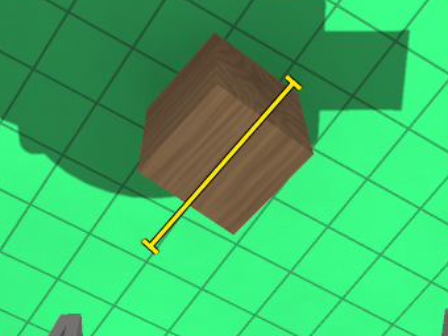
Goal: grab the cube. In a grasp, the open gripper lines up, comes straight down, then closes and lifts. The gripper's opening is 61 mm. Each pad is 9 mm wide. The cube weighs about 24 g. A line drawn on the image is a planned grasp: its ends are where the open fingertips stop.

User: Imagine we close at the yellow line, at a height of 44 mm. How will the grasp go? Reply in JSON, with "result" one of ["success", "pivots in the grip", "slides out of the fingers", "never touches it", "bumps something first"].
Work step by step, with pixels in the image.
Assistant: Open fingertips: [150, 246] and [293, 82]
Way in: clear.
Between the pads: nothing. They close 10 mm short of it.
Answer: {"result": "never touches it"}
